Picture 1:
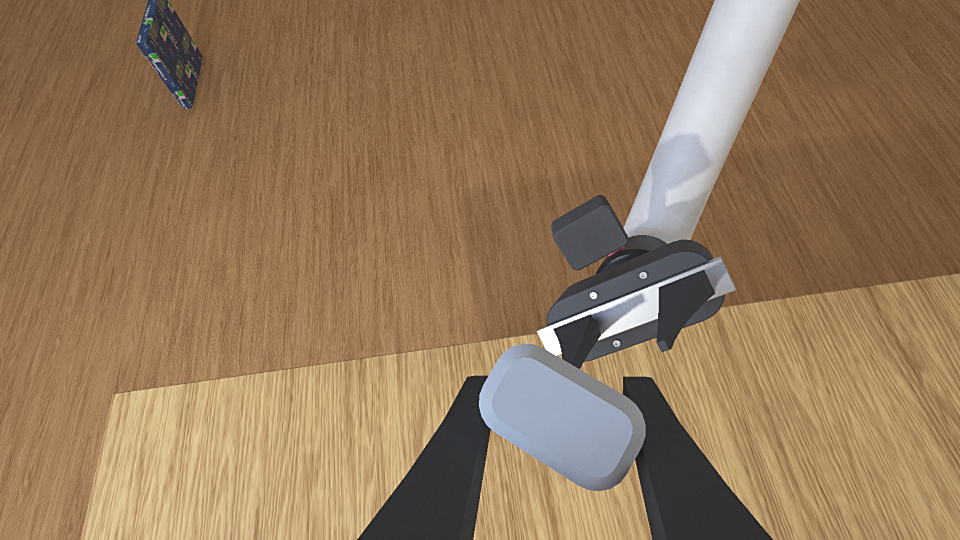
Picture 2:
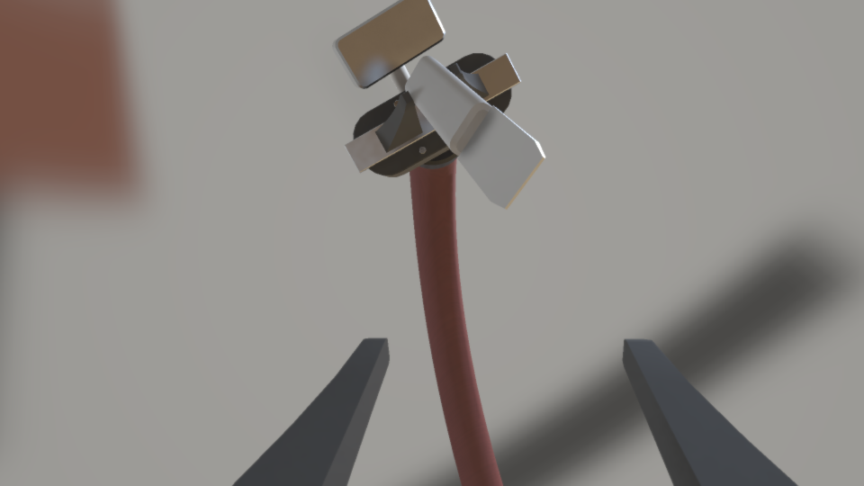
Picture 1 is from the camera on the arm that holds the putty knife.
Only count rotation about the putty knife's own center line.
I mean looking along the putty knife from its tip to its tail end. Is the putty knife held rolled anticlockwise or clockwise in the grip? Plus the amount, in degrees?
anticlockwise, 31°
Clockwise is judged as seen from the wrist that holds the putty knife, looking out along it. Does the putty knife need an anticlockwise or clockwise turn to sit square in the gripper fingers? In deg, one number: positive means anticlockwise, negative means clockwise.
31
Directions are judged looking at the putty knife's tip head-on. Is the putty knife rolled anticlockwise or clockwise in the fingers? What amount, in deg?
anticlockwise, 31°
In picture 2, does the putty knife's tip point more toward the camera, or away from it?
toward
